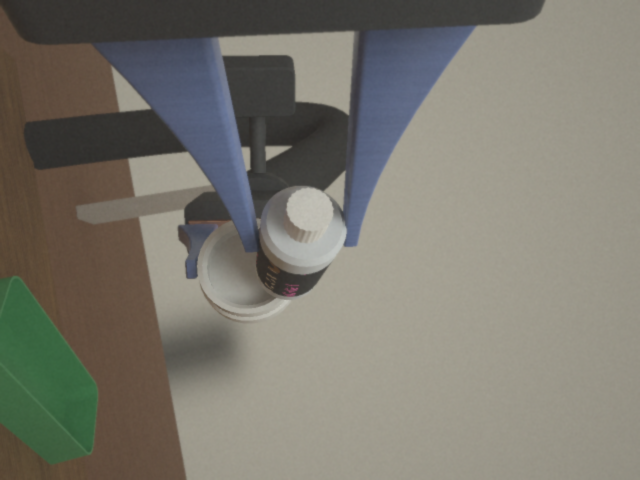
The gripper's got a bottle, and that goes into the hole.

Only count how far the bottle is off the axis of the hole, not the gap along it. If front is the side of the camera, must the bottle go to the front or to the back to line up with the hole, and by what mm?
To the back, 5.6 mm.
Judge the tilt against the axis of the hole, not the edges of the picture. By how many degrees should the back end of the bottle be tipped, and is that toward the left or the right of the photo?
4.8°, toward the left.
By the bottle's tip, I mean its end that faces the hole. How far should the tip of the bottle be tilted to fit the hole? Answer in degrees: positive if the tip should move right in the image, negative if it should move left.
+4.8°
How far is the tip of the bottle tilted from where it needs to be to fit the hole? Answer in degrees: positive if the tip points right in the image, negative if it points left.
-4.8°
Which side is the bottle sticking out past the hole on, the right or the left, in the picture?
right
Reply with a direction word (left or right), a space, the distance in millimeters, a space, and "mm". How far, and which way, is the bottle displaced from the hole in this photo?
right 19.0 mm
